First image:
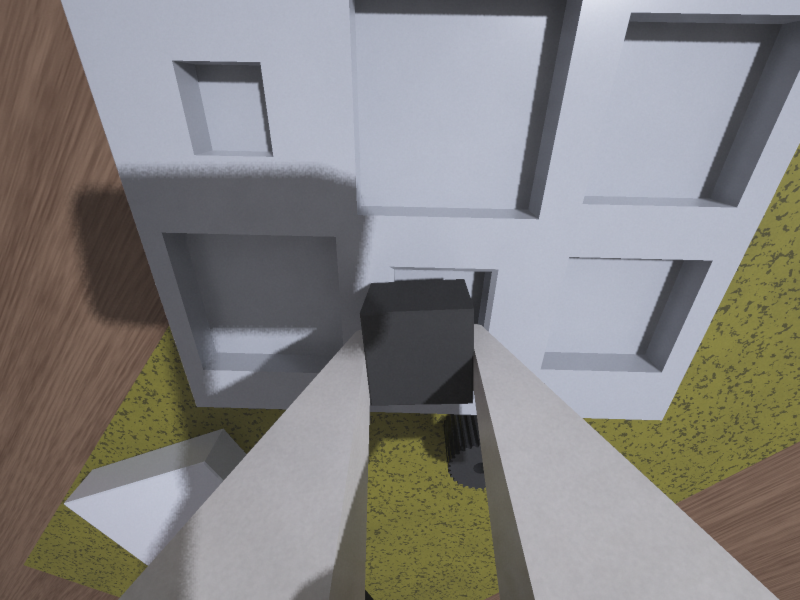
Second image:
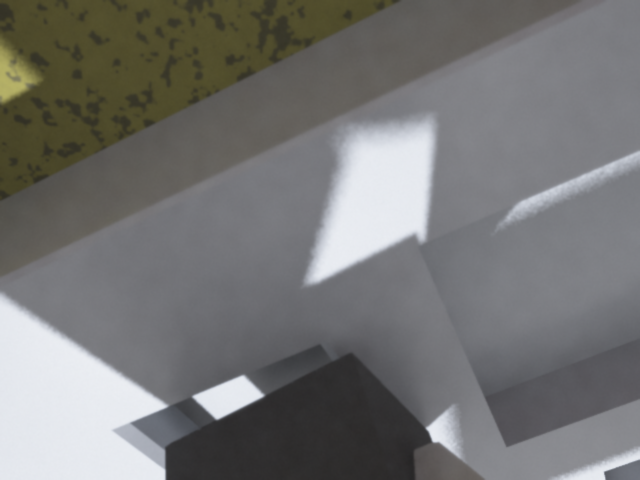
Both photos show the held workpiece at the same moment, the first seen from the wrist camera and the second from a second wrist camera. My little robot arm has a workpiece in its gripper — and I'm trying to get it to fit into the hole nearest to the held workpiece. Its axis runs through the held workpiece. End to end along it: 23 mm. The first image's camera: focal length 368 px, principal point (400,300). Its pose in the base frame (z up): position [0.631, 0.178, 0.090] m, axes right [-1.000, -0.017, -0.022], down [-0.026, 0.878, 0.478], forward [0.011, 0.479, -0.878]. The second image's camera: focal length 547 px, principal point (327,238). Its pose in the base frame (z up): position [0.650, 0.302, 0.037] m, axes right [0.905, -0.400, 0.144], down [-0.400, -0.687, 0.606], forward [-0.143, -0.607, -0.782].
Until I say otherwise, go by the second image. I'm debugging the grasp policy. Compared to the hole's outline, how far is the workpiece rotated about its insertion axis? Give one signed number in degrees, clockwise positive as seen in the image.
-5°

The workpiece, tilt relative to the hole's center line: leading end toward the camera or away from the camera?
Toward

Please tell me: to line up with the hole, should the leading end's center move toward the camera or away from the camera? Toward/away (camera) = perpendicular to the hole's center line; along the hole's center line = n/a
Away

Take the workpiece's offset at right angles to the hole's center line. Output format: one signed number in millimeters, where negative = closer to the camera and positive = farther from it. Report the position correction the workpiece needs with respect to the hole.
4.0

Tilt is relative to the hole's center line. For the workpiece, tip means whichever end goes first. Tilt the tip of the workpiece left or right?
Right

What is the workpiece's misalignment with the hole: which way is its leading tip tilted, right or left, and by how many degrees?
Left, 4 degrees

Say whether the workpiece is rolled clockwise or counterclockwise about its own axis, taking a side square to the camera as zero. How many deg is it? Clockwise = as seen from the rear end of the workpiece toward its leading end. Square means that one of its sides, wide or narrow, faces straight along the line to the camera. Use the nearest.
Counterclockwise, 24°
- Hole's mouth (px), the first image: (439,314)
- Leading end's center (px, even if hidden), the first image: (419,322)
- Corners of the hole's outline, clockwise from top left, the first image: (393,271), (492,273), (480,353), (393,351)
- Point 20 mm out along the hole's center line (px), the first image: (445,354)
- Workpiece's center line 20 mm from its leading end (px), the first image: (418,356)
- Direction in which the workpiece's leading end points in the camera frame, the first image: [0.05, -0.38, 0.92]
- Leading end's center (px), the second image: (308,435)
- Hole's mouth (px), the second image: (272,443)
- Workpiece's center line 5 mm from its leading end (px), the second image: (315,469)
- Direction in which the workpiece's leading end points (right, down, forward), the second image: [-0.22, -0.66, 0.72]
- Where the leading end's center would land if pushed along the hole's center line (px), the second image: (306,423)
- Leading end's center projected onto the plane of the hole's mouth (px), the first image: (419,318)
